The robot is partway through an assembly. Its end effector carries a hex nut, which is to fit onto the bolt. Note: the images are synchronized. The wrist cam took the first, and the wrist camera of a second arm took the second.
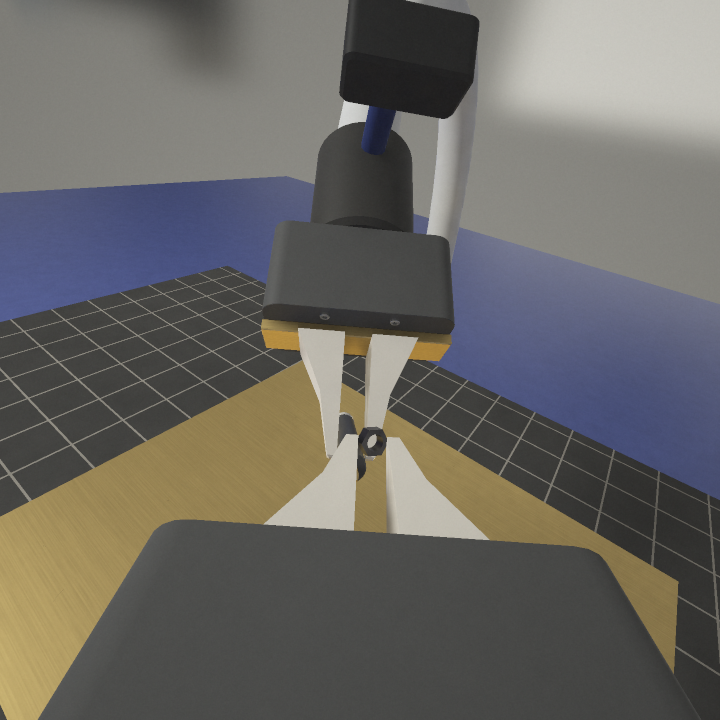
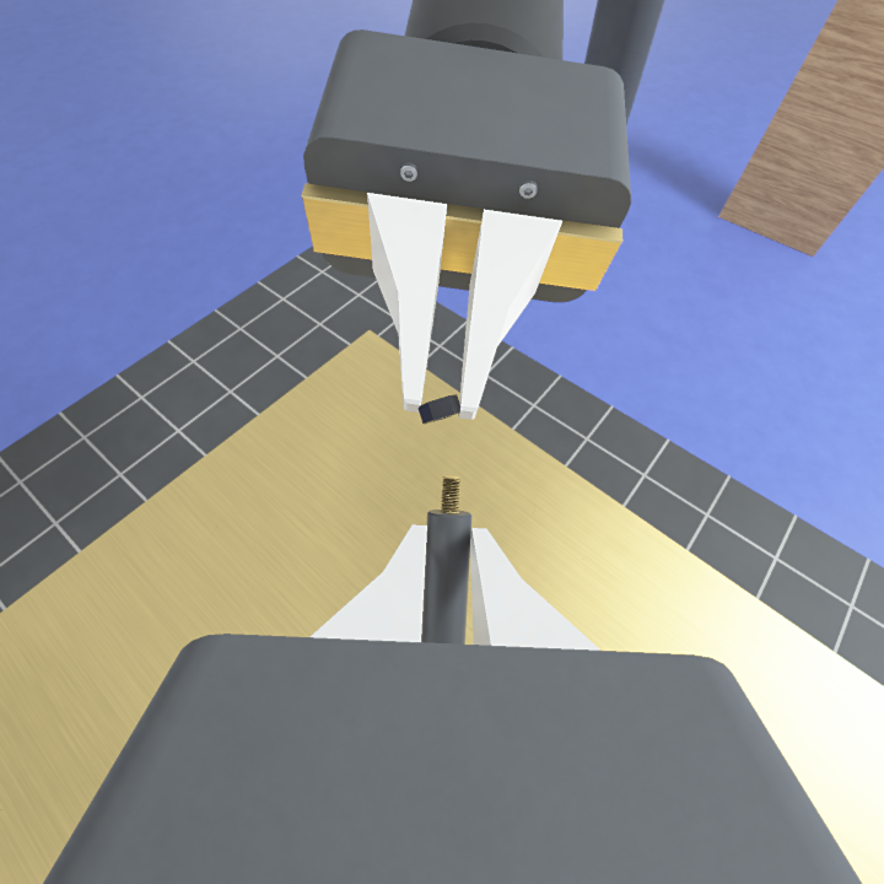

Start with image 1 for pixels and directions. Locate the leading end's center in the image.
[369, 439]
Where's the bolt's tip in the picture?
[352, 476]
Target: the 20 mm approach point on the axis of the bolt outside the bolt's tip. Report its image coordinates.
[354, 494]
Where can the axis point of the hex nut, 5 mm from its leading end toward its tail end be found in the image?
[375, 442]
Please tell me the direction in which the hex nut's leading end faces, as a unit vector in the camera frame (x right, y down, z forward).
[-0.42, -0.06, 0.91]
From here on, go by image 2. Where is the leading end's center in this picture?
[442, 418]
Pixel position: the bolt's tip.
[451, 476]
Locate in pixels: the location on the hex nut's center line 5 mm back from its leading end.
[437, 400]
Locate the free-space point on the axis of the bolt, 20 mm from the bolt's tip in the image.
[455, 411]
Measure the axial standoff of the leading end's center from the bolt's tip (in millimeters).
16.7 mm
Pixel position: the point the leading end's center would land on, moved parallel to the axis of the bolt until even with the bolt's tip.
[439, 481]
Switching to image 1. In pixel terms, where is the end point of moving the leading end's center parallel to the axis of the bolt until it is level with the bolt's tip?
[365, 429]
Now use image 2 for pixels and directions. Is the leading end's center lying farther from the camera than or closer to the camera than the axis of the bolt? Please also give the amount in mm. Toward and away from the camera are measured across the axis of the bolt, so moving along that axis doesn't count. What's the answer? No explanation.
closer, 20.0 mm
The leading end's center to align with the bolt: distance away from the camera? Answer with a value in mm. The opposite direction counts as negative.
20.0
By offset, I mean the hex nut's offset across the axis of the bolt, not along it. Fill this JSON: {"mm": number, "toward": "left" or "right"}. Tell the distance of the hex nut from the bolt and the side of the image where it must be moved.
{"mm": 3.4, "toward": "right"}
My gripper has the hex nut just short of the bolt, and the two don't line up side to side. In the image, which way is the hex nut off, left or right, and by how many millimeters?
Left, 3.4 mm
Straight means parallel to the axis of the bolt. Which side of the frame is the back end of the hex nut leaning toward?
Left
